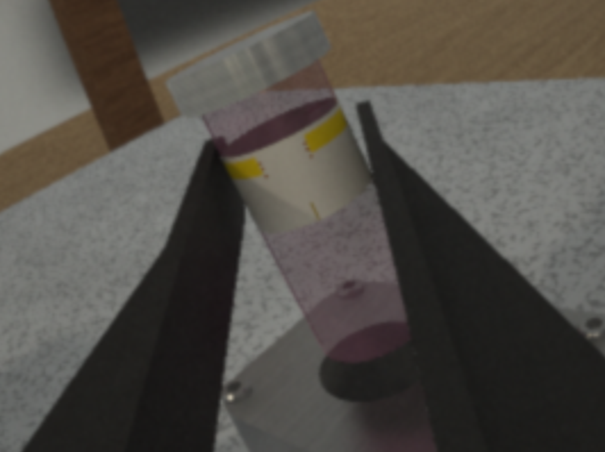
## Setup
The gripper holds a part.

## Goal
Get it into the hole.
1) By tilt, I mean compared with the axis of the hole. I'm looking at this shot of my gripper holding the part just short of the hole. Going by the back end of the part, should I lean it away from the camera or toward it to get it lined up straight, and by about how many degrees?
Toward the camera, 5°
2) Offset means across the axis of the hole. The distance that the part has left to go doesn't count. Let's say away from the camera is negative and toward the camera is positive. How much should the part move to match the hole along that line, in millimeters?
-3.0 mm
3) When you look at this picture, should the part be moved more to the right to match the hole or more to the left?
left
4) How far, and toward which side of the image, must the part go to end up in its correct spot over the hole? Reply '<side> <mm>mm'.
left 1.9mm
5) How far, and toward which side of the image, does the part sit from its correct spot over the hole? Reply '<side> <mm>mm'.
right 1.9mm
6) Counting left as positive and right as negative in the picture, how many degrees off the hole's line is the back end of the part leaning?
6°
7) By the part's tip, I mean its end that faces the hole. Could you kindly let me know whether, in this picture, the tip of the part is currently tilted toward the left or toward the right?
The tip is tilted toward the right.
